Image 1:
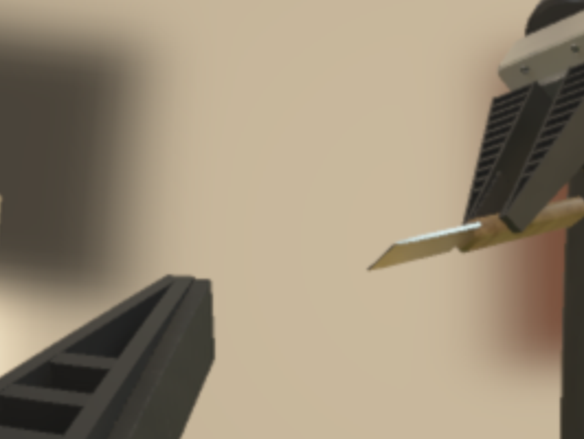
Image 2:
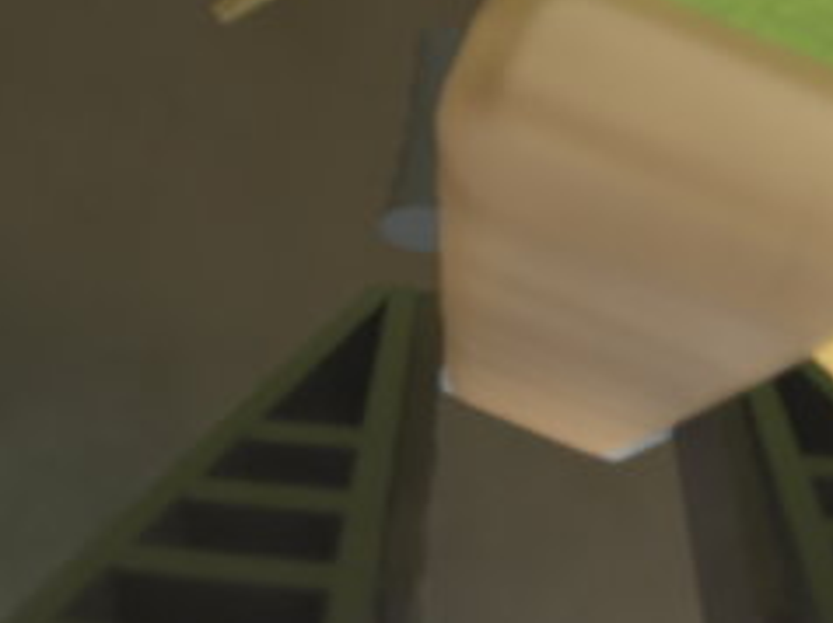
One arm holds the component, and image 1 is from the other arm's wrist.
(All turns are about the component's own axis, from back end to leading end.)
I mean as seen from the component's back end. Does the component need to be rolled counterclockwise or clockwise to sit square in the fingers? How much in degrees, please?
19 degrees counterclockwise
